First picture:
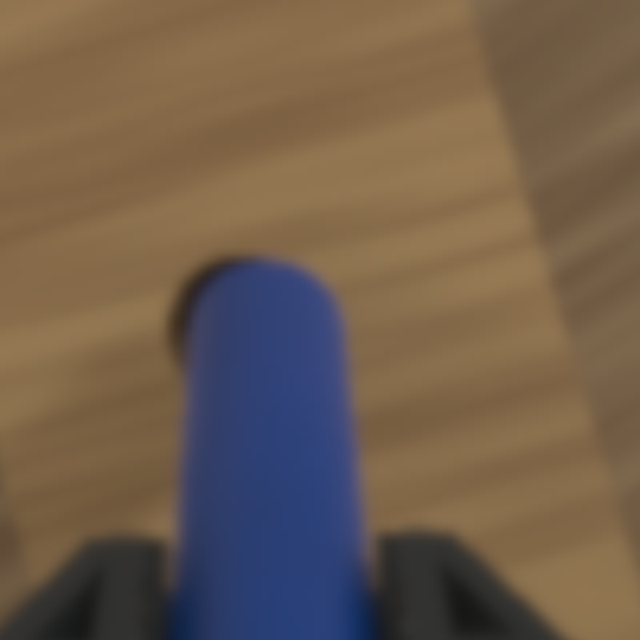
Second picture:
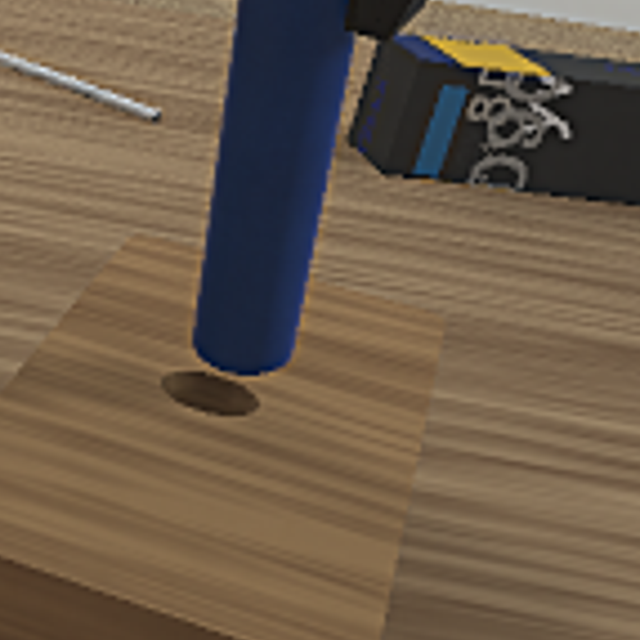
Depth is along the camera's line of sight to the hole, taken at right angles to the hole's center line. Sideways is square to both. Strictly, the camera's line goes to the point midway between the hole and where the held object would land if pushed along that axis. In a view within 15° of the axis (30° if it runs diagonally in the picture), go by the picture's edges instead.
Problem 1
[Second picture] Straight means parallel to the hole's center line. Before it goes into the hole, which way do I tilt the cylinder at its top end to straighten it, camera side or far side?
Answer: Far side
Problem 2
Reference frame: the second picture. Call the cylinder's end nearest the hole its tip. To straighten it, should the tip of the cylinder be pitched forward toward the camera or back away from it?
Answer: The tip should be pitched forward toward the camera.
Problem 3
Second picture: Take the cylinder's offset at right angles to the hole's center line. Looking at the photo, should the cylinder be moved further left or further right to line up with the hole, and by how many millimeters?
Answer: Further left, 2.5 mm
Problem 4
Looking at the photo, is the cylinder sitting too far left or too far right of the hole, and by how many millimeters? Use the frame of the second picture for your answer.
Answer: Too far right, 2.5 mm
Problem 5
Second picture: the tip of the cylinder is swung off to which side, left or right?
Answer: right
